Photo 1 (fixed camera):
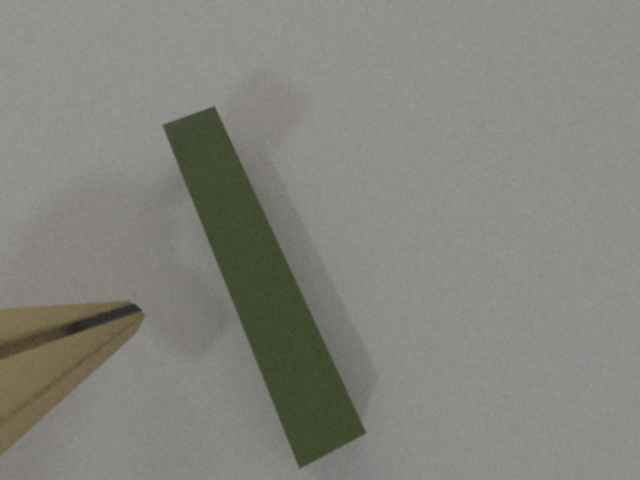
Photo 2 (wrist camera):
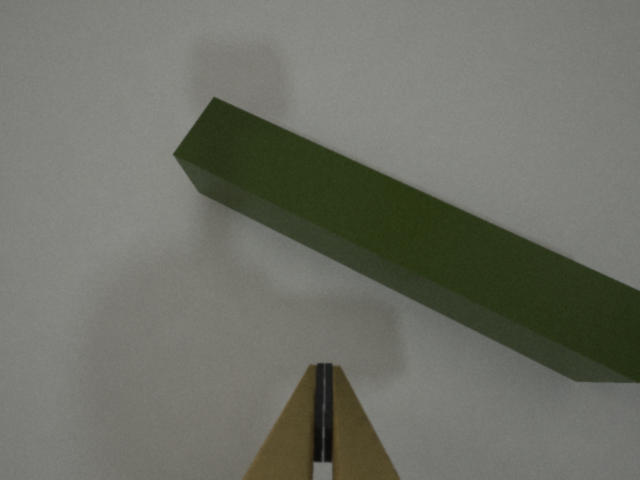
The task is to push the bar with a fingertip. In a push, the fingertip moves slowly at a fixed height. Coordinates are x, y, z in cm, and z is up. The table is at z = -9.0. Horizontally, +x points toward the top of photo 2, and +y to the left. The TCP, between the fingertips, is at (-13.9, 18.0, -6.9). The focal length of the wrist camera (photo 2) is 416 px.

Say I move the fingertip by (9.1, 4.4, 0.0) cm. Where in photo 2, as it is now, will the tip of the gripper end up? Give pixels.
(209, 127)

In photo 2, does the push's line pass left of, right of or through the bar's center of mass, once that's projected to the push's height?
Left of it

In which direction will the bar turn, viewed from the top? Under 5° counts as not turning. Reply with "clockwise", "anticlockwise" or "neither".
clockwise
